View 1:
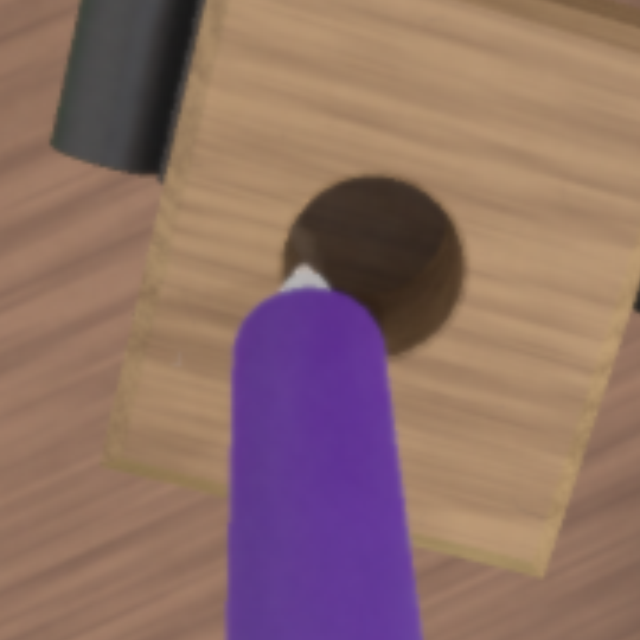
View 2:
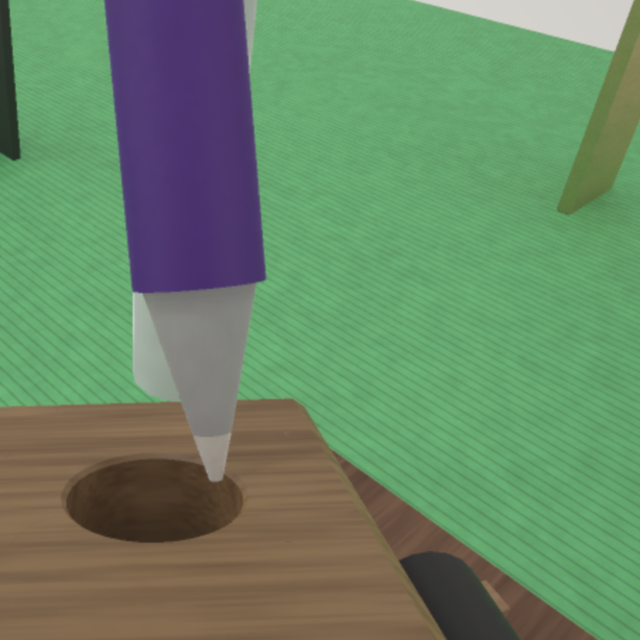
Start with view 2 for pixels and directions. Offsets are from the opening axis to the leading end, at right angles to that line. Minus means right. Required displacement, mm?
5.8 mm
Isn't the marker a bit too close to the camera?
No
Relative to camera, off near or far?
Far
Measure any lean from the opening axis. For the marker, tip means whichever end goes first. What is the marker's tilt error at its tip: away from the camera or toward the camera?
The tip is off by 9.1° toward the camera.
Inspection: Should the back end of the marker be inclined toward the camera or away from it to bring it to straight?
The back end should be inclined 9.1° toward the camera.
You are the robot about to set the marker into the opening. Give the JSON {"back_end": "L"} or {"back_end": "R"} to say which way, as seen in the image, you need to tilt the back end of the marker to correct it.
{"back_end": "R"}
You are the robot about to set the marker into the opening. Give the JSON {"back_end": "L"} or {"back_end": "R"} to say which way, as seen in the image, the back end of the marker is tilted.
{"back_end": "L"}
